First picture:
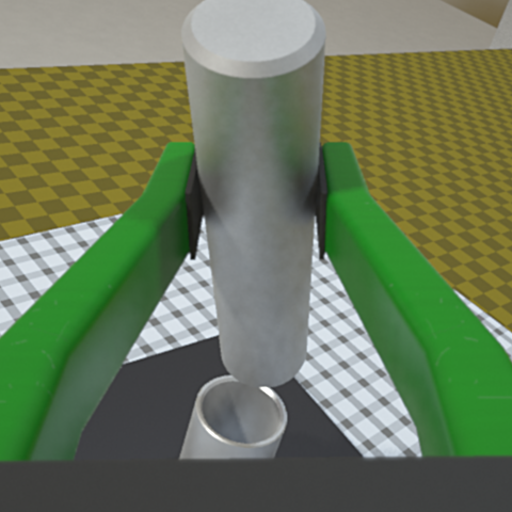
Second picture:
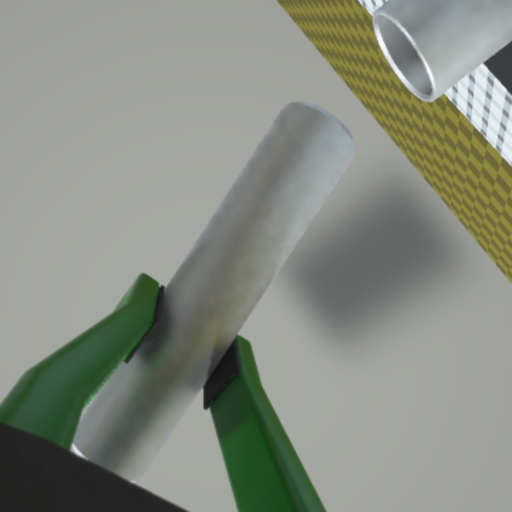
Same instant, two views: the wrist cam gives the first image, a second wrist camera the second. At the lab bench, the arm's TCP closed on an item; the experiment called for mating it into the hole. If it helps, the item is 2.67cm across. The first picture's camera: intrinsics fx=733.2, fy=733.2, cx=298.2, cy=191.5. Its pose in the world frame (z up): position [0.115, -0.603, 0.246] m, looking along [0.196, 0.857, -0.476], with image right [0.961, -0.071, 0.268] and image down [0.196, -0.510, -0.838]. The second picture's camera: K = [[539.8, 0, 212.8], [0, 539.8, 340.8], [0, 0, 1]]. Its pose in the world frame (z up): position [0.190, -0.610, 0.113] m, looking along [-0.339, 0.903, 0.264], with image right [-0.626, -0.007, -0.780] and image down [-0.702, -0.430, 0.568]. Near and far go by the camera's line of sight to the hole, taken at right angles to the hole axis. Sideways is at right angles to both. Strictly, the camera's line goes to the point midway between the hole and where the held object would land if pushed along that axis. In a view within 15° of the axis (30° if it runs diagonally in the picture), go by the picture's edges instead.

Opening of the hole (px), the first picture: [242, 409]
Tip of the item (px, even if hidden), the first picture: [264, 350]
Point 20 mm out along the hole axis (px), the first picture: [256, 366]
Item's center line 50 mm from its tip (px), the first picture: [261, 258]
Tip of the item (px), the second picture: [321, 126]
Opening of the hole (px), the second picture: [402, 58]
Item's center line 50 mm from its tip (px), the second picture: [233, 262]
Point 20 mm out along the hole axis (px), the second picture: [346, 104]
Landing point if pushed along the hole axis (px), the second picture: [406, 58]
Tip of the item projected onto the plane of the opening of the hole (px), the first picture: [242, 417]

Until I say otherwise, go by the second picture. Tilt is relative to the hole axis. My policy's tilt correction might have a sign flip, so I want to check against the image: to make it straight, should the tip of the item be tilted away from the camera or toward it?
The tip should be tilted toward the camera.

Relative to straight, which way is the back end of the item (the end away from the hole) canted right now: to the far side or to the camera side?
Camera side

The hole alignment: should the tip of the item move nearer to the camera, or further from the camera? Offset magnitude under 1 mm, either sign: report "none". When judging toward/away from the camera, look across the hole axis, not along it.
Further

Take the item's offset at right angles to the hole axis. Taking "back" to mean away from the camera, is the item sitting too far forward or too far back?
too far forward

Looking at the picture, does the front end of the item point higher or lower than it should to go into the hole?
higher
